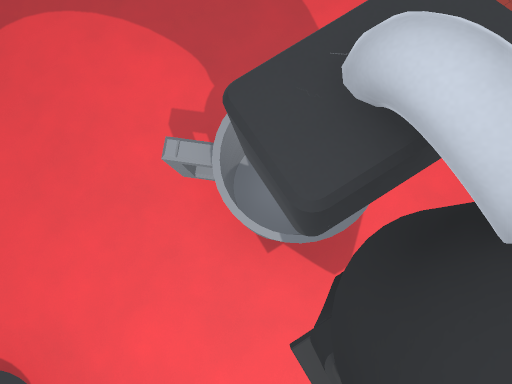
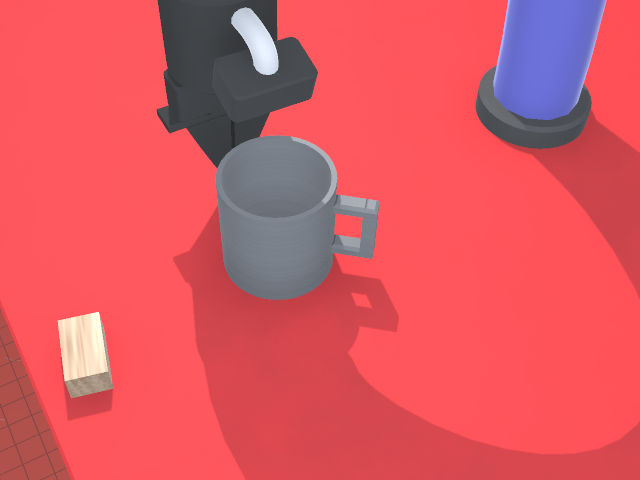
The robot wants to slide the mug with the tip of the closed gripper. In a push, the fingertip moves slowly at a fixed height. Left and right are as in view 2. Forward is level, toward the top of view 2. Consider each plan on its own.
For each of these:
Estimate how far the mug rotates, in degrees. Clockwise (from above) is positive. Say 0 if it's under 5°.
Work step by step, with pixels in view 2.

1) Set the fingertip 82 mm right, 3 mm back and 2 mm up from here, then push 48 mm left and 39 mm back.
Center of mass: [286, 225]
Path: [344, 175] to [276, 214]
Looking along the push, its line passes 22 mm right of the center of mass.
Pushing on the right turns it counterclockwise.
Answer: -48

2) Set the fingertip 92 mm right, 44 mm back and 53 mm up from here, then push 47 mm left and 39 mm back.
Center of mass: [286, 225]
Path: [364, 165] to [290, 208]
Looking along the push, its line passes 16 mm left of the center of mass.
Pushing on the left turns it clockwise.
Answer: 27

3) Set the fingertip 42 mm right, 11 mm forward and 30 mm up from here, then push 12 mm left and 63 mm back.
Center of mass: [286, 225]
Path: [289, 132] to [269, 196]
Looking along the push, its line passes 14 mm right of the center of mass.
Pushing on the right turns it counterclockwise.
Answer: -33
